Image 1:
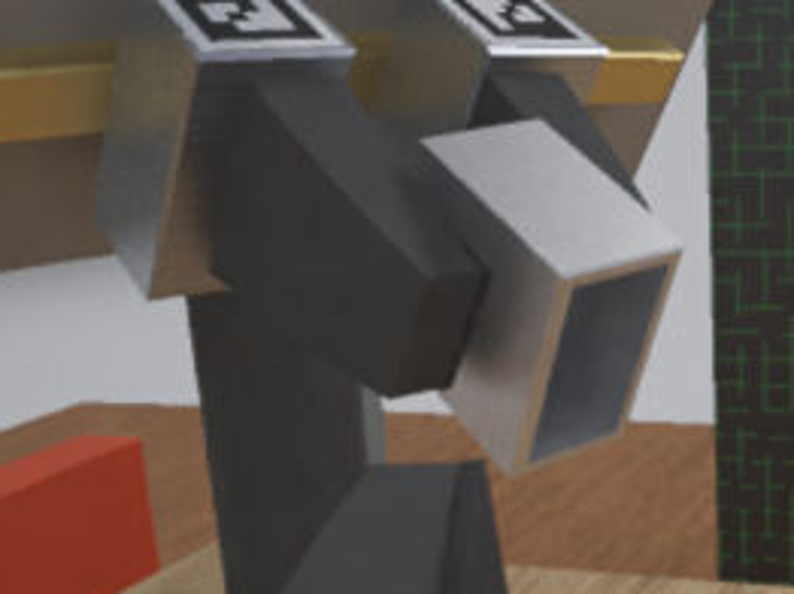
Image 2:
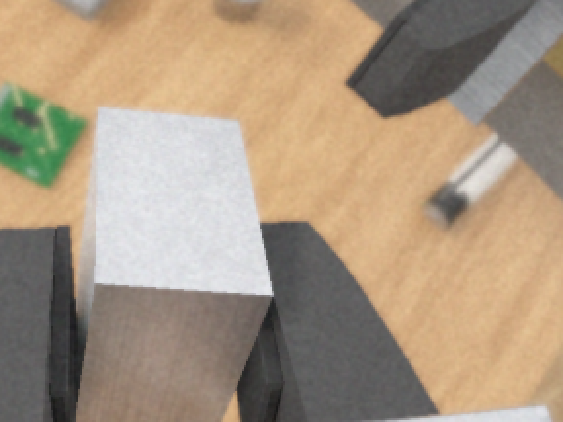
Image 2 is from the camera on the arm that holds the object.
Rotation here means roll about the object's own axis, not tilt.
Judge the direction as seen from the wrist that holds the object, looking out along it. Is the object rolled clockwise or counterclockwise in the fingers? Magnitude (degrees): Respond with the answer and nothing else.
clockwise, 7°
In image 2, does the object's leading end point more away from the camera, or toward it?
away
